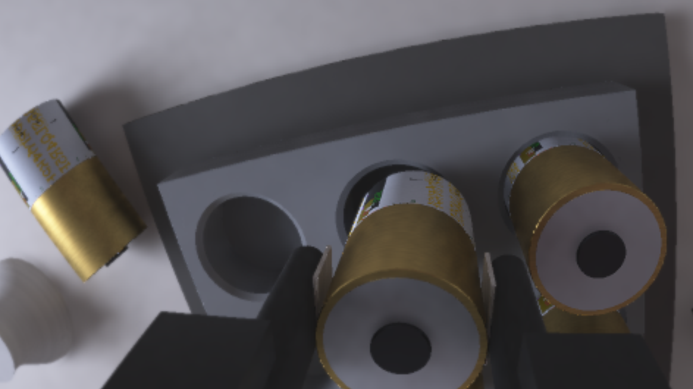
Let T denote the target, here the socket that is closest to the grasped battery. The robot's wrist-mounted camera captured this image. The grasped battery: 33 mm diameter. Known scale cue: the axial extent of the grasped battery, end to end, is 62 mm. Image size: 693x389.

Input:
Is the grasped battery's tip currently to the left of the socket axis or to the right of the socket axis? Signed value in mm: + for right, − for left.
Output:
4.5
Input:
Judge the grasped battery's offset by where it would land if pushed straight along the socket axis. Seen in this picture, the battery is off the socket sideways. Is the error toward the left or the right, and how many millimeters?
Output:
Toward the right, 4.5 mm
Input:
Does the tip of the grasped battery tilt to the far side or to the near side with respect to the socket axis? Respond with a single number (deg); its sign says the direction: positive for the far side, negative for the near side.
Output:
0
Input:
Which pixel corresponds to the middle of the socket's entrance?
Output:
(399, 221)
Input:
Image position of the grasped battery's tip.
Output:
(414, 224)
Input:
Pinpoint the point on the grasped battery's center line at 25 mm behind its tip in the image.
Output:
(410, 262)
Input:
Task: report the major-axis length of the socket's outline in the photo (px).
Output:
115
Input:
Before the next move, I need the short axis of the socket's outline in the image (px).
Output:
106
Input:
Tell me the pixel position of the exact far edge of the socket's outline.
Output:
(392, 272)
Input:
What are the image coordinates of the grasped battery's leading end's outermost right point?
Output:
(470, 232)
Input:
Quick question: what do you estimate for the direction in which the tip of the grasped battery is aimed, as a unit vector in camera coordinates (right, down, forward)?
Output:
[0.00, -0.42, 0.91]
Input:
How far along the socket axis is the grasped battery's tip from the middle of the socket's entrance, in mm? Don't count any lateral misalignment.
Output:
1.8 mm
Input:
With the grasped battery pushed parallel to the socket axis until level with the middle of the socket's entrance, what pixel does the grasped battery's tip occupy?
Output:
(414, 222)
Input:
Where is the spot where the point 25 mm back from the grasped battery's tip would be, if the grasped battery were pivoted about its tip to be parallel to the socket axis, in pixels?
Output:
(410, 262)
